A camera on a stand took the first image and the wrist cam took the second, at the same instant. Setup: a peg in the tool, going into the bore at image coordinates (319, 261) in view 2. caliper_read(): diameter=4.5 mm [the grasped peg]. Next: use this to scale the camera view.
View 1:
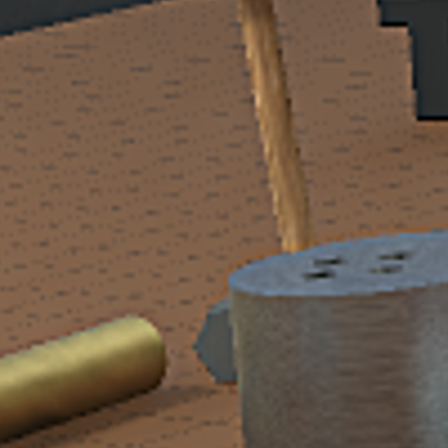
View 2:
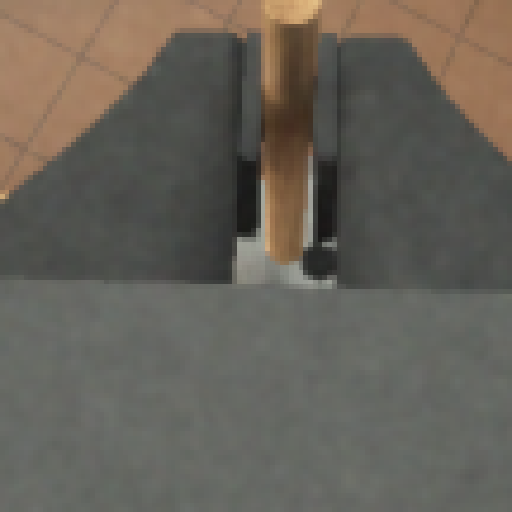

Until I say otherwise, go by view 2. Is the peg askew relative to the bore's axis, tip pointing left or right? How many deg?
Right, 11°
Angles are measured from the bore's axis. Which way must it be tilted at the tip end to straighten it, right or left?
left
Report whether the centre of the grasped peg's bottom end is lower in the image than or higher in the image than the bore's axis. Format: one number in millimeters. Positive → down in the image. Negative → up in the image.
0
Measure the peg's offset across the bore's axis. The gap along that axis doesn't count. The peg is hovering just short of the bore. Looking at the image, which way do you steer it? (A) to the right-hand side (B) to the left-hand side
A
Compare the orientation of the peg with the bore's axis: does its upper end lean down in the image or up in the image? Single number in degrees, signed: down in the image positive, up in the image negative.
-1
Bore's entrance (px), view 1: (318, 275)
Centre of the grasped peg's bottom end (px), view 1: (299, 245)
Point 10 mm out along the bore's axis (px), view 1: (312, 201)
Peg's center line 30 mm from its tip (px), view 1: (260, 30)
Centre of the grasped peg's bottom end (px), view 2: (285, 245)
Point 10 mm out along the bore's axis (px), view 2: (338, 239)
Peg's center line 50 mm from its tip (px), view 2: (289, 83)
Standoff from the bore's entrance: 5 mm
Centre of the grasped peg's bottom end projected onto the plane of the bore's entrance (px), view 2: (276, 257)
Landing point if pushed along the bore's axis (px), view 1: (303, 283)
